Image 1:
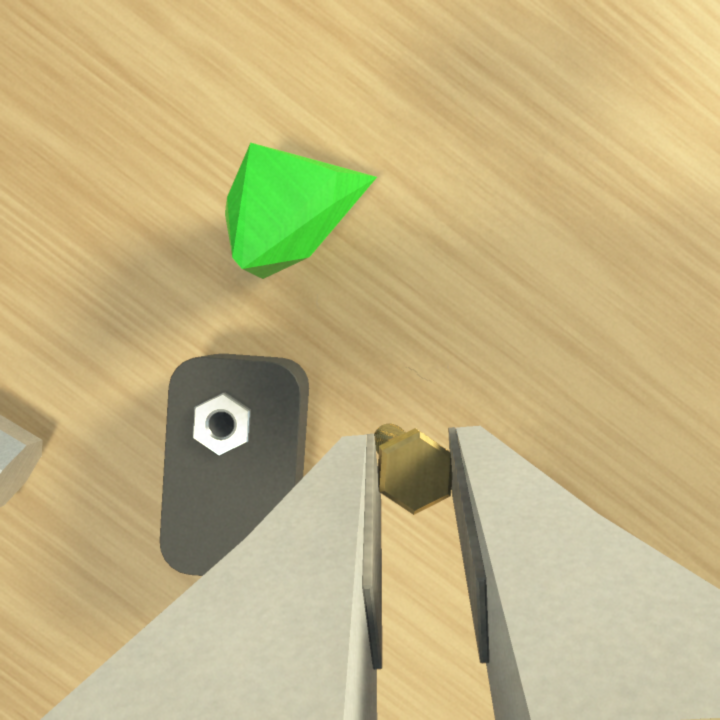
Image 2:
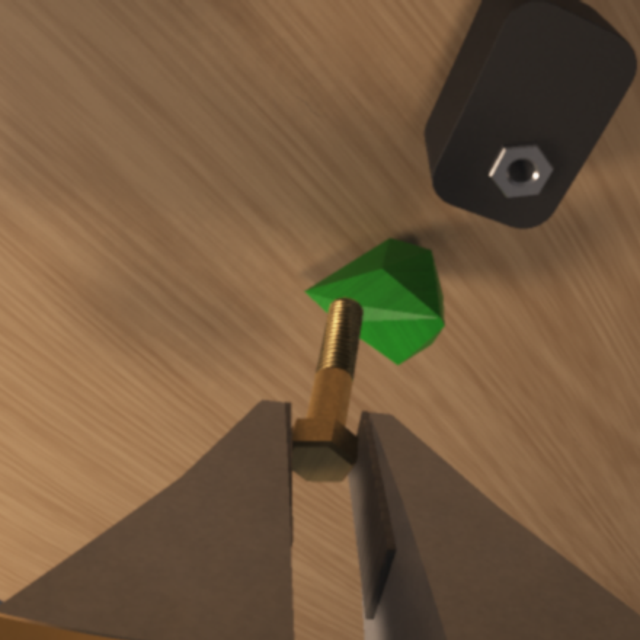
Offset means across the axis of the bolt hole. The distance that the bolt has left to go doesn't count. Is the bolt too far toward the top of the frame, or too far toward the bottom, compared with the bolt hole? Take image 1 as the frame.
Too far toward the top
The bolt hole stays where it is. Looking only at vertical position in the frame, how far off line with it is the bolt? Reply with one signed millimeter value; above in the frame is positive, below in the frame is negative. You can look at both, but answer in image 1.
+6 mm
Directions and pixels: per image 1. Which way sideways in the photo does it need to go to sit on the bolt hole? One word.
left
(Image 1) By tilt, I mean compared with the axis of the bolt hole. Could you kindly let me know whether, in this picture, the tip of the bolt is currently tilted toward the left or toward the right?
The tip is tilted toward the left.
